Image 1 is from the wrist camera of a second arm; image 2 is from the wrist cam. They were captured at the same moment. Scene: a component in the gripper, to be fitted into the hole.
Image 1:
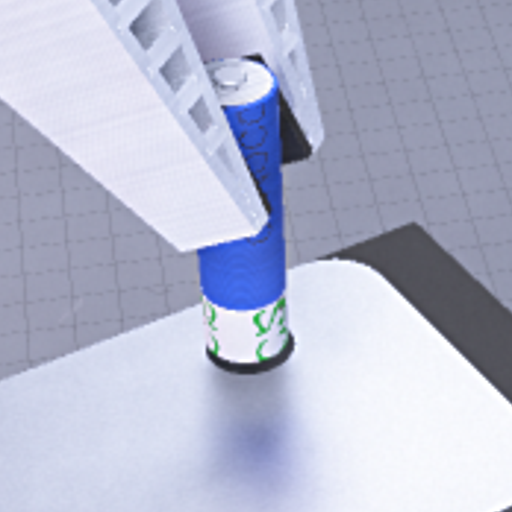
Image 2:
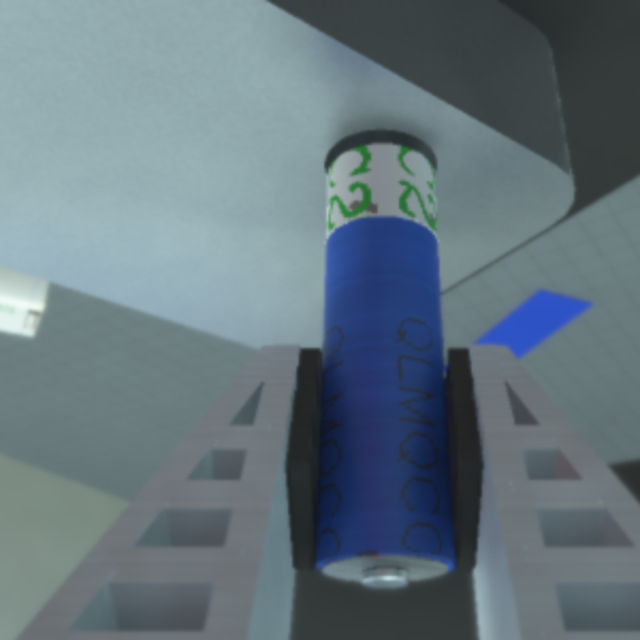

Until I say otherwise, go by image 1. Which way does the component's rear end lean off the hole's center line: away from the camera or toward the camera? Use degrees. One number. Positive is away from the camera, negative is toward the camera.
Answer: -0.6

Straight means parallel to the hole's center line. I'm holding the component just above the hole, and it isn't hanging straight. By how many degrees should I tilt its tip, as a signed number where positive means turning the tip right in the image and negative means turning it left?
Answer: 2.2°
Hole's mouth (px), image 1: [250, 345]
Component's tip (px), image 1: [247, 337]
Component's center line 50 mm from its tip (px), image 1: [230, 81]
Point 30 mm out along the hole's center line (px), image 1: [233, 200]
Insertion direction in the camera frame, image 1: [0.01, 0.68, 0.74]
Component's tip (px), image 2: [381, 174]
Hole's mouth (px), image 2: [380, 166]
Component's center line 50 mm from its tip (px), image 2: [385, 570]
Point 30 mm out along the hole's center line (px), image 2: [381, 369]
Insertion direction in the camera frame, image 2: [0.00, -0.81, 0.58]
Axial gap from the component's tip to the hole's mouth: 0.0017 m
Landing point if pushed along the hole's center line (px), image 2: [381, 164]
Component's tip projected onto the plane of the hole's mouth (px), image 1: [247, 344]
